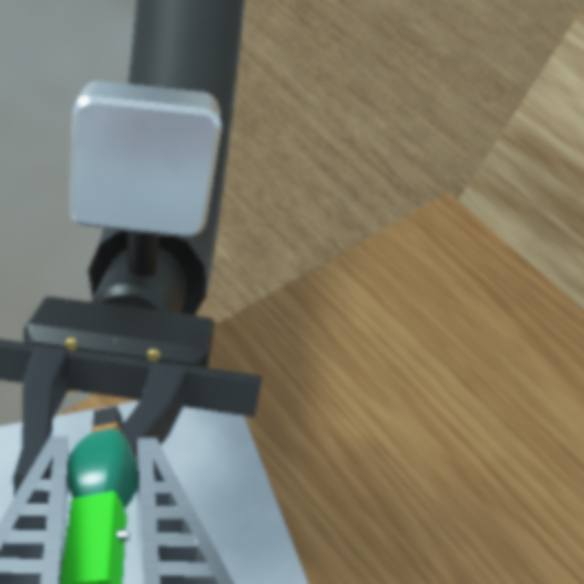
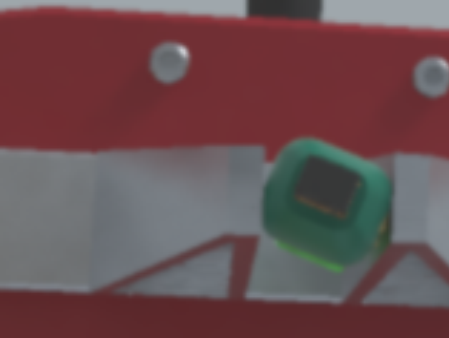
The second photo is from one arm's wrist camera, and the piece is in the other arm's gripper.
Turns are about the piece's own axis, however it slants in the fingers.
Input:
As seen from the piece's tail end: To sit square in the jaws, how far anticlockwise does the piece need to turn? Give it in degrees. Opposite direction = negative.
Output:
-21

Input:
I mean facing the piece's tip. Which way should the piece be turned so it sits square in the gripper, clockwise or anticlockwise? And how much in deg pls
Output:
anticlockwise, 21°

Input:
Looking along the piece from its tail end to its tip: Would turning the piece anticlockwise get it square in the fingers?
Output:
no
